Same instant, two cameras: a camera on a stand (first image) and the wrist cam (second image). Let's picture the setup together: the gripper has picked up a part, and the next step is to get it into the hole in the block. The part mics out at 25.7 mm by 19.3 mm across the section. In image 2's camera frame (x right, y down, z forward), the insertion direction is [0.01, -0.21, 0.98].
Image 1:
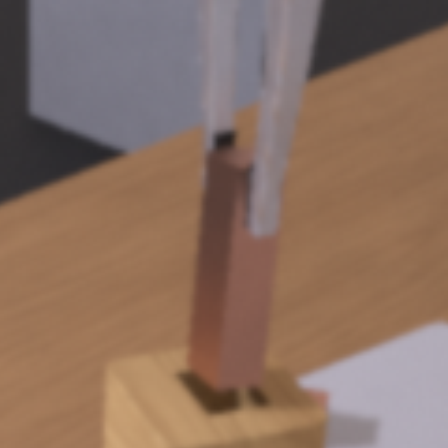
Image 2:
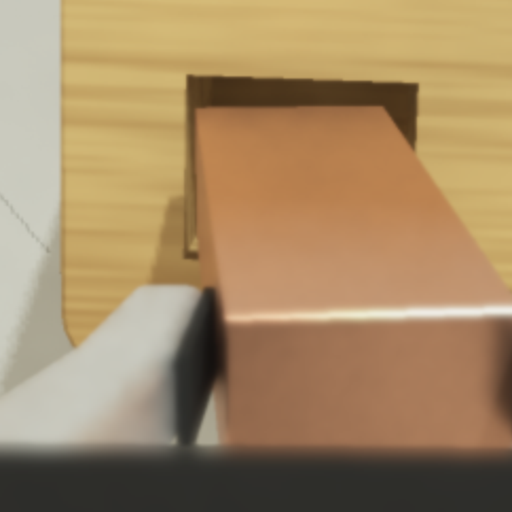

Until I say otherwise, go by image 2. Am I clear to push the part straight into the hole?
Not yet. Tilt the part's tail end 7 degrees left and 6 degrees up in the image, pivoting on its tip. Then push it straight in.

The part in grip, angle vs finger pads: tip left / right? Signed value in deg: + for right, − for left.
-7

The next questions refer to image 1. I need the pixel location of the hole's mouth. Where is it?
(222, 388)

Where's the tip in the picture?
(223, 376)

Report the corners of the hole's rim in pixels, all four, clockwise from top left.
(173, 373), (235, 362), (273, 404), (208, 416)

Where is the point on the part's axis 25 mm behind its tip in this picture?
(230, 314)

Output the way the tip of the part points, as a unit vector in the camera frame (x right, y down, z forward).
[-0.05, 0.94, 0.33]

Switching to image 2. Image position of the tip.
(289, 175)

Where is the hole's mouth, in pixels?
(299, 172)

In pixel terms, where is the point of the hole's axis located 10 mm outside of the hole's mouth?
(296, 182)

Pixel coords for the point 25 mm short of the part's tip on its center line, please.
(306, 224)

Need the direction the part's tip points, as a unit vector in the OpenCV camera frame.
[-0.12, -0.30, 0.95]

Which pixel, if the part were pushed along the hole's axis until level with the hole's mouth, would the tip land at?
(291, 168)

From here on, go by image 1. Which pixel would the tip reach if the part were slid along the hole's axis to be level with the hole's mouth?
(222, 390)

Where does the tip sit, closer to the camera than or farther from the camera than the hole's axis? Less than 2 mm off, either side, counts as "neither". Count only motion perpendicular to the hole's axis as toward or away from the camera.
neither

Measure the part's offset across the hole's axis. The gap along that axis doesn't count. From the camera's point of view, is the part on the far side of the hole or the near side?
The near side
